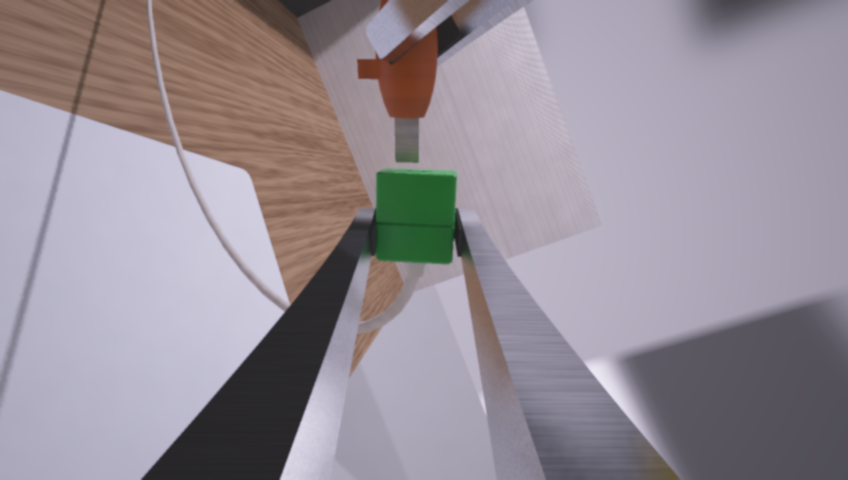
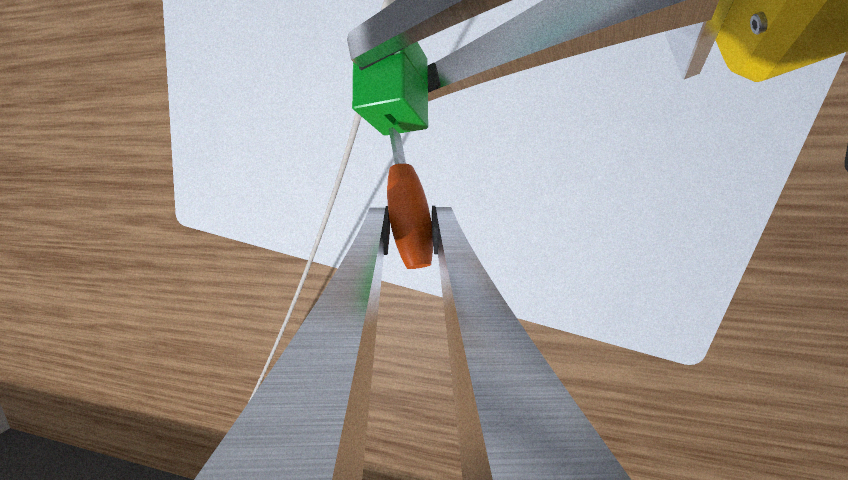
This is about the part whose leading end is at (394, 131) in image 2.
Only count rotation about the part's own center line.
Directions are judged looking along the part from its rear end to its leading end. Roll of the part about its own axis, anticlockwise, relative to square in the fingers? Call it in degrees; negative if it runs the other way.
21
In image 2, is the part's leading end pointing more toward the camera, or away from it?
Away
